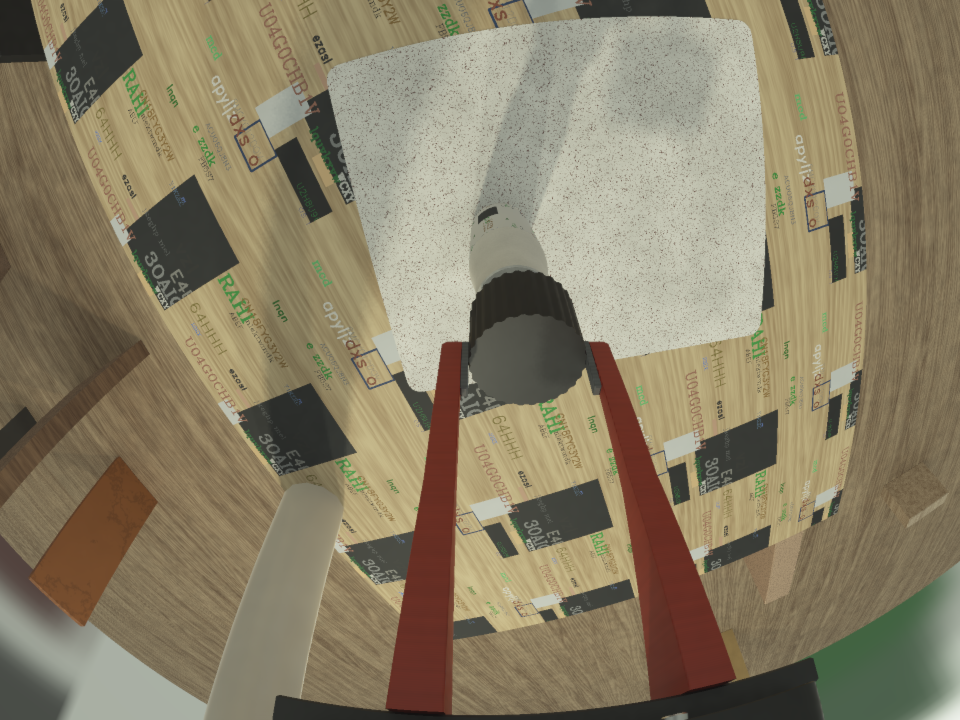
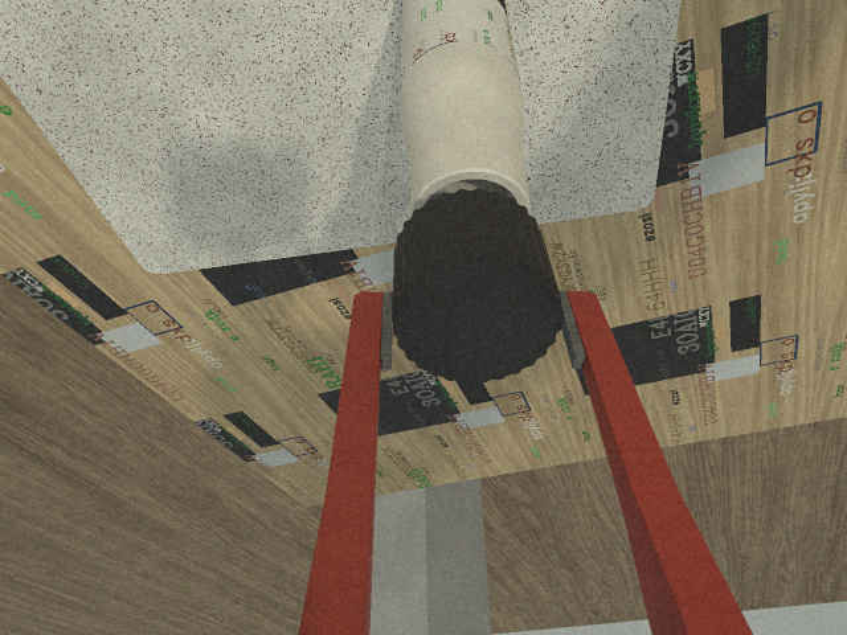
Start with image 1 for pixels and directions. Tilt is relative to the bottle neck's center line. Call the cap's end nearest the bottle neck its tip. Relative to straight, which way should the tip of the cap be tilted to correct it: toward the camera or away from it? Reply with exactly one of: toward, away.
away
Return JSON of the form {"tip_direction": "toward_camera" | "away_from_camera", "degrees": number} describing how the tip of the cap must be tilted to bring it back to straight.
{"tip_direction": "away_from_camera", "degrees": 11}
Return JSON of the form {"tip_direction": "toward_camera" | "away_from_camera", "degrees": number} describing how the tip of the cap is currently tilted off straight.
{"tip_direction": "toward_camera", "degrees": 11}
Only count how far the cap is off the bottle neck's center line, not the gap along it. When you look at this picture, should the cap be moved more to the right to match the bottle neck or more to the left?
left
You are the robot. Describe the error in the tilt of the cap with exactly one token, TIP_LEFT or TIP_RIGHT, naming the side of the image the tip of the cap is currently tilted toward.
TIP_RIGHT
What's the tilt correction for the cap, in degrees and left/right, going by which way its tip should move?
3° left
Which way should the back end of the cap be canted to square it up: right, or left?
It should be canted right.
